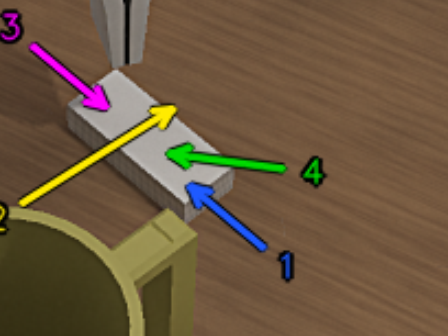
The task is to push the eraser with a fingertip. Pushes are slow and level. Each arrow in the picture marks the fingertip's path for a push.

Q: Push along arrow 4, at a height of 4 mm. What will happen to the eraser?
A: It slides, and turns clockwise by about 25° (seen from above).
